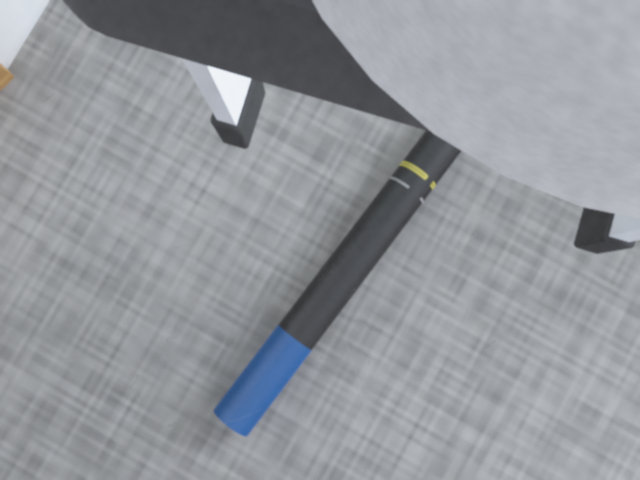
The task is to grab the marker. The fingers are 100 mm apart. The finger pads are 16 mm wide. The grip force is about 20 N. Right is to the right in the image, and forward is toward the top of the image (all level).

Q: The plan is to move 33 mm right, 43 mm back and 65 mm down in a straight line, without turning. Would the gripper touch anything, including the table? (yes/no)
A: yes
